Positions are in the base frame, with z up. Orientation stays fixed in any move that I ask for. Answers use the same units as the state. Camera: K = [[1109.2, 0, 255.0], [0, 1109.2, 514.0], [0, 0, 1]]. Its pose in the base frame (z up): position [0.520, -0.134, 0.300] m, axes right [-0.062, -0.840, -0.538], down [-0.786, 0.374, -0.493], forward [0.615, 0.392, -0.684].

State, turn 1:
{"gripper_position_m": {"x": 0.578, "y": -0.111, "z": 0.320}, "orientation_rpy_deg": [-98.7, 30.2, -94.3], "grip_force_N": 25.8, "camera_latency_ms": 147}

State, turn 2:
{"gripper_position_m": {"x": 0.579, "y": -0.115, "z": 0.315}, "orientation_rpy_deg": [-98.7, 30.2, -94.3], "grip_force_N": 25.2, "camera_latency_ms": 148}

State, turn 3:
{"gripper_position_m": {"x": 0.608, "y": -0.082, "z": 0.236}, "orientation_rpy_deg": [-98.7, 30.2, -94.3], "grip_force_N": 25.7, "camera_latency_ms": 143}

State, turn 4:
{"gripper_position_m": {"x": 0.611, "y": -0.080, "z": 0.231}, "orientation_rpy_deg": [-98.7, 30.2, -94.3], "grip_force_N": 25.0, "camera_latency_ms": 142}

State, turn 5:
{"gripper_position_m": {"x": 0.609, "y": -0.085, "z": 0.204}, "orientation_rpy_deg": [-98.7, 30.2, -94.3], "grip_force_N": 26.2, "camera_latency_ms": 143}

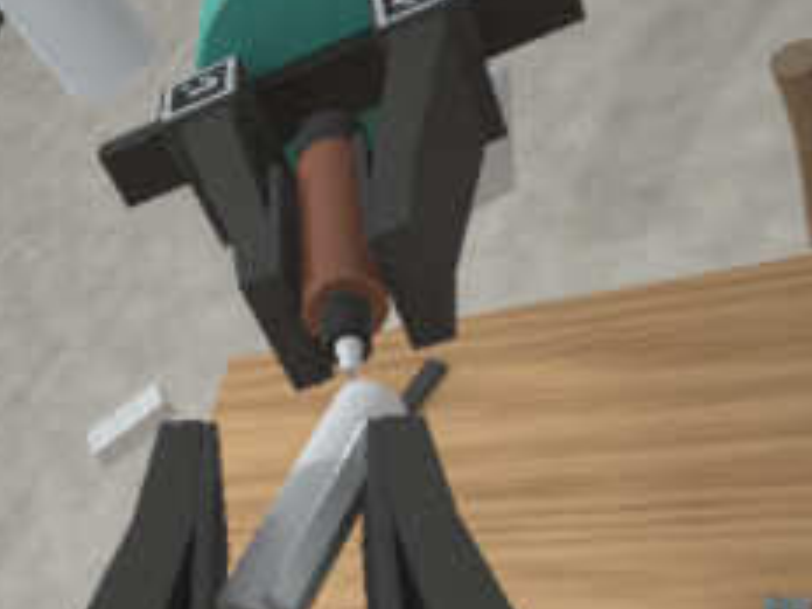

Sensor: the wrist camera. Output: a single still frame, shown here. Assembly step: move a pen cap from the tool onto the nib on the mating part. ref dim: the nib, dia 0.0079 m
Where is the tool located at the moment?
{"x": 0.609, "y": -0.085, "z": 0.204}

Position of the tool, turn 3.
{"x": 0.608, "y": -0.082, "z": 0.236}
